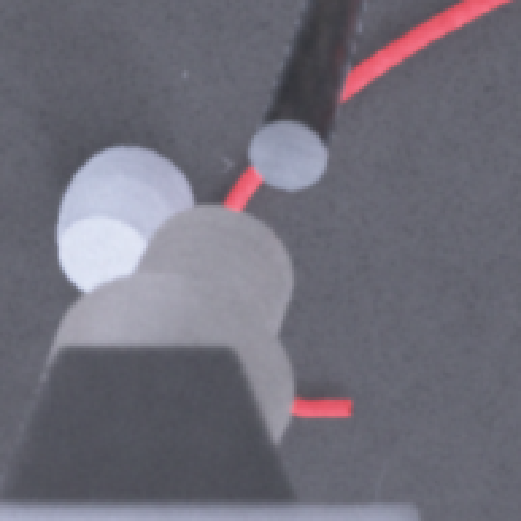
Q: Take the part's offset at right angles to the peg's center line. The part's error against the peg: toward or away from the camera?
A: Away
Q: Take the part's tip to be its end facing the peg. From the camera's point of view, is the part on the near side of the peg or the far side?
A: The far side.
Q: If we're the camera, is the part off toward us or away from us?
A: away from us
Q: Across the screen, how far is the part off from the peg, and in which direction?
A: 3.1 mm to the left
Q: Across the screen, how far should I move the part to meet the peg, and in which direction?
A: 3.1 mm to the right
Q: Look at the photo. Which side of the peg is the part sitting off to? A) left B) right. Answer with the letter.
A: A
